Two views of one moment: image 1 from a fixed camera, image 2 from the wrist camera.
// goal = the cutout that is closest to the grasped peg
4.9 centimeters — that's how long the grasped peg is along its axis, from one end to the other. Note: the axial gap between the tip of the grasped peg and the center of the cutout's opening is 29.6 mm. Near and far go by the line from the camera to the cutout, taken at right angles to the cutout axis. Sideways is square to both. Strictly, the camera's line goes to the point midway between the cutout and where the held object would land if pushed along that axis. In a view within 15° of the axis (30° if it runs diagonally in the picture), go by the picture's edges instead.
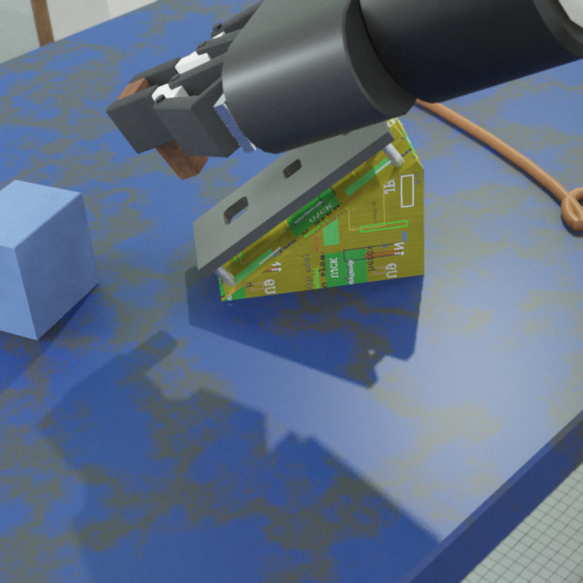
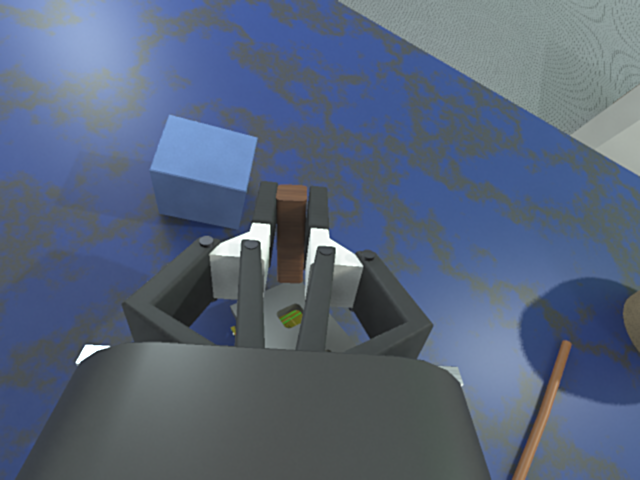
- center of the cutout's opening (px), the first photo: (235, 210)
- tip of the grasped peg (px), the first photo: (194, 168)
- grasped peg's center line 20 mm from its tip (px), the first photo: (168, 137)
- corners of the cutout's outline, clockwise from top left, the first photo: (222, 211), (246, 194), (249, 209), (225, 226)
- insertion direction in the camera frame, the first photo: [0.60, 0.62, 0.51]
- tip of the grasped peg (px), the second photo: (290, 274)
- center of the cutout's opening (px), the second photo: (292, 315)
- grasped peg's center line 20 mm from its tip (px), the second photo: (291, 243)
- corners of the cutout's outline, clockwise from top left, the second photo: (274, 312), (297, 302), (310, 318), (287, 330)
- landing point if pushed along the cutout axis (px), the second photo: (293, 313)
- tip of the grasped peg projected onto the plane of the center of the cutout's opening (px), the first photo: (234, 210)

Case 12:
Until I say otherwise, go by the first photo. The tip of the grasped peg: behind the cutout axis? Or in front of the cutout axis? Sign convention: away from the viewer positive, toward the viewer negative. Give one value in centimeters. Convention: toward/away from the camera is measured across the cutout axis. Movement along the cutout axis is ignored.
0.16

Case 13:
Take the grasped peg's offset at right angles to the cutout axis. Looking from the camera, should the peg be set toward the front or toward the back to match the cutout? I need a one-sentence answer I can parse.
It should be set toward the front.

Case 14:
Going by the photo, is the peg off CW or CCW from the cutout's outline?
It's off 32° CW.

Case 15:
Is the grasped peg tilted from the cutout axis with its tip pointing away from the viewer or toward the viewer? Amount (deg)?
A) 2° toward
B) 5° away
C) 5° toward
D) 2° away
A

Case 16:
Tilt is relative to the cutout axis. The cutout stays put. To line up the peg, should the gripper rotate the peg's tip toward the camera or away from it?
Rotate the tip 2° away from the camera.

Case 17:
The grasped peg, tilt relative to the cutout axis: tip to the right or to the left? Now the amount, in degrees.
left, 4°

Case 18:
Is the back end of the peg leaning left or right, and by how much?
Right, 4°
